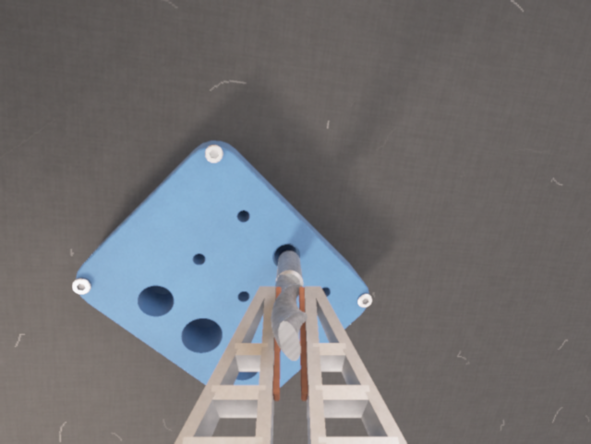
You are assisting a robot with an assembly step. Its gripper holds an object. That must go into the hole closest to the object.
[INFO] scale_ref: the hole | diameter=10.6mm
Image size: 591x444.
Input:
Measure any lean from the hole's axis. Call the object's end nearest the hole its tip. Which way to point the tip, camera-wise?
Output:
Toward the camera.
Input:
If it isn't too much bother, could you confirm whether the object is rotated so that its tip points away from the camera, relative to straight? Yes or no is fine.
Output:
Yes
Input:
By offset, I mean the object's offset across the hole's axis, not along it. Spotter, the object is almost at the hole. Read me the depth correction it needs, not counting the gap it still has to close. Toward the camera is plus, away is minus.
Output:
+2 mm
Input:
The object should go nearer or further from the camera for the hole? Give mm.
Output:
Nearer, 2 mm.
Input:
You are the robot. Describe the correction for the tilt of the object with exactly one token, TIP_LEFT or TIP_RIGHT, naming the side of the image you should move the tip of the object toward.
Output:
TIP_LEFT
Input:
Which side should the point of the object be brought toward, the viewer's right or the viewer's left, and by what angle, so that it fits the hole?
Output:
The viewer's left, 5°
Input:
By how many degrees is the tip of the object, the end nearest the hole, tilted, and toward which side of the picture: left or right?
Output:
5° to the right
